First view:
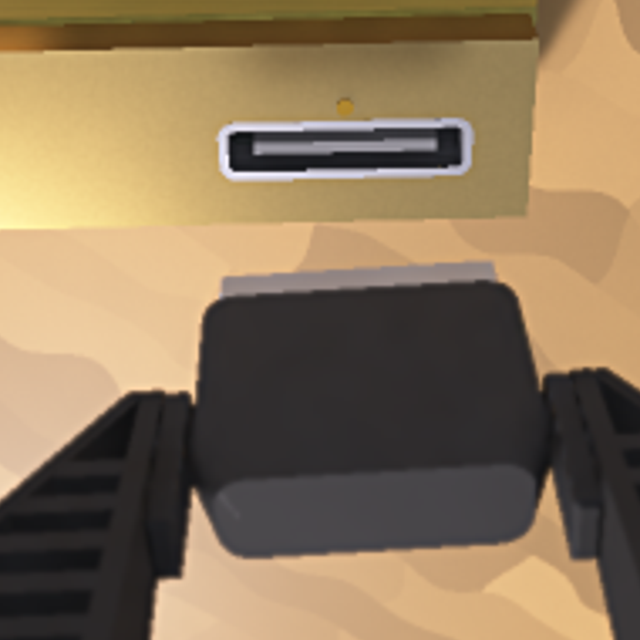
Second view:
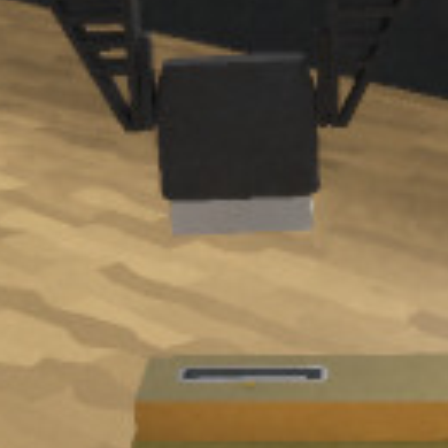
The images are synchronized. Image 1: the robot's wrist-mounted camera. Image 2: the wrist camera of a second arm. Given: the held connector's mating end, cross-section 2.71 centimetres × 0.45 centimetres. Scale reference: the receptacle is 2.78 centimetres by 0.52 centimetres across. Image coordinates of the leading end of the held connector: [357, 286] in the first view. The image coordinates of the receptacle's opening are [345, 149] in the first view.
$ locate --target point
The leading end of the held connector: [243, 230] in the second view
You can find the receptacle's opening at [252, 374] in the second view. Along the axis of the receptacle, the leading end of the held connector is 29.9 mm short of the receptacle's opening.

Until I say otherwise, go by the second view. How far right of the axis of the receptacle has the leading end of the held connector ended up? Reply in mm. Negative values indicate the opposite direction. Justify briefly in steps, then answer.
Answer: Leading end at [243, 230], receptacle at [252, 374]
Gap along the axis ≈ 29.9 mm
Pushed straight in, it lands at [249, 372]
Its miss has a component of 3.2 px left
Scale that way ≈ 5.01 px/mm
Offset = 3.2 / 5.01 = 0.6 mm
=> -0.6
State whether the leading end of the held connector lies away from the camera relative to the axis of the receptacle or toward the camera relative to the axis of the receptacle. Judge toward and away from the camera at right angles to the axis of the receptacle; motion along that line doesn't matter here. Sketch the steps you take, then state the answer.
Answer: The second view: leading end at [243, 230], receptacle at [252, 374]
The first view: leading end at [357, 286], receptacle at [345, 149]
Let g be the gap along the axis, d the offset away from the second view's camera, and s the offset to the right in the second view
s ≈ -0.6 mm
In the second view it looks 27.7 mm out along the axis: 0.91 g + 0.4 d = 27.7
In the first view it looks 13.5 mm out along the axis: 0.43 g + 0.9 d + 0.06 s = 13.5
Solving: g = 30.2 mm, d = 0.6 mm
=> Away
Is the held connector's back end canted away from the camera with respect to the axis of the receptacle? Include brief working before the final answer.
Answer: If it were straight, the held connector would be seen about 72° from end-on
It's seen about 74° from end-on
Its back end leans 74 - 72 = 2° away from the camera, so its leading end points toward the camera
=> Yes
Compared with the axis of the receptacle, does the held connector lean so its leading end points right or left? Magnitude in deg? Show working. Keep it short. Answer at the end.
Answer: Leading end at [243, 230]
30 mm back along its center line: [234, 74]
If it were straight, that would be at [236, 75]
The difference has a component of 2.4 px left
At about 5.42 px/mm, that's 2.4 / 5.42 = 0.4 mm
Its back end leans asin(0.4 / 30) = 1° that way, so its leading end points right
=> Right, 1 degree
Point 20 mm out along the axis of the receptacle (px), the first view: [348, 232]
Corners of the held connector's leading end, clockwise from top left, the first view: [220, 275], [493, 258], [492, 296], [224, 313]
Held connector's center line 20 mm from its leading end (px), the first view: [367, 412]
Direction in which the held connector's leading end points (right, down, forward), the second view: [0.05, 0.94, 0.34]
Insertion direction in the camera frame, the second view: [0.03, 0.93, 0.38]
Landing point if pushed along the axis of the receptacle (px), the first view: [351, 154]
